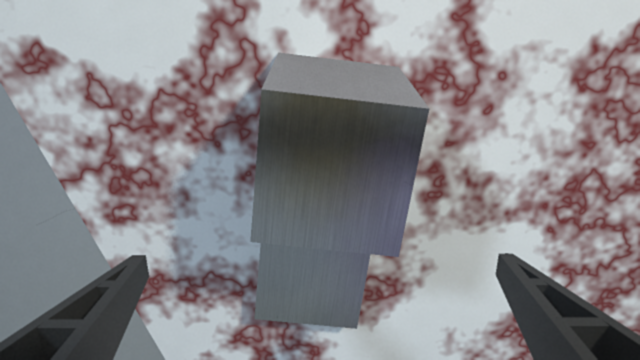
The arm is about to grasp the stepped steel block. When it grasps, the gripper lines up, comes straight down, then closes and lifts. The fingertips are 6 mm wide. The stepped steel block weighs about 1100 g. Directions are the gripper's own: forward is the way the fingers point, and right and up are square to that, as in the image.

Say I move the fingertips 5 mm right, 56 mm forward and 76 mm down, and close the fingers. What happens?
The fingers miss it, and close on air.
